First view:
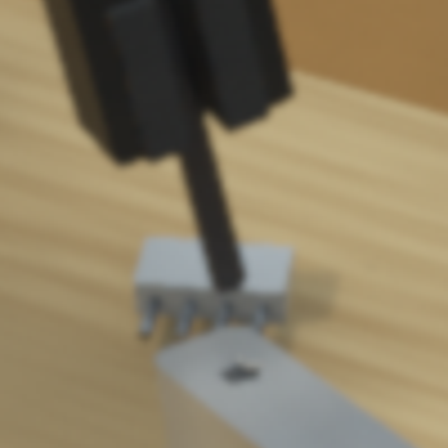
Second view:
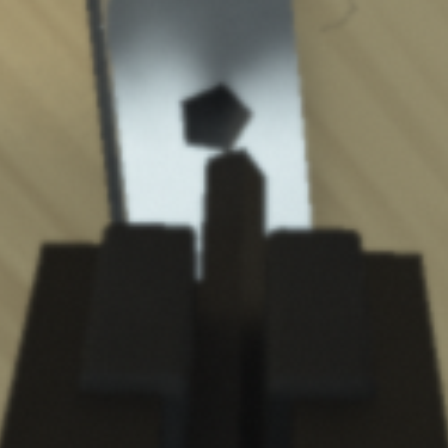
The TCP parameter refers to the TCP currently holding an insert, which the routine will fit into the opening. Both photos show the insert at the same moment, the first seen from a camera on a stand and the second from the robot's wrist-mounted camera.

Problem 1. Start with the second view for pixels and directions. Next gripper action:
Tilt the insert's tail end 7 deg to the right, pivoting on its tip. Twist it 7 deg anticlockwise, as seen from its tail end. Then guide it straight in.
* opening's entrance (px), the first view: (241,372)
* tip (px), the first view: (229,284)
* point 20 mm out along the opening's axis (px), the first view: (227,275)
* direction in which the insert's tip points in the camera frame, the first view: [0.20, 0.80, 0.56]
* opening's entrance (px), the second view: (214,119)
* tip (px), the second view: (233,176)
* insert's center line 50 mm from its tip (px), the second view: (225,411)
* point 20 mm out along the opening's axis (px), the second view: (232,183)
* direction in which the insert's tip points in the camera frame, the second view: [-0.01, -0.35, 0.94]
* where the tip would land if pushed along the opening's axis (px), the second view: (216,119)
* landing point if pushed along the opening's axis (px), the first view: (242,371)

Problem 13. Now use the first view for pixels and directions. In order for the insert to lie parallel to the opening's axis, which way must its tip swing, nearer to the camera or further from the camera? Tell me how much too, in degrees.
nearer, 4 deg

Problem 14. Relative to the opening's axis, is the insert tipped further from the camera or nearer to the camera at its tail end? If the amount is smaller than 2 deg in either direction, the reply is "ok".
nearer
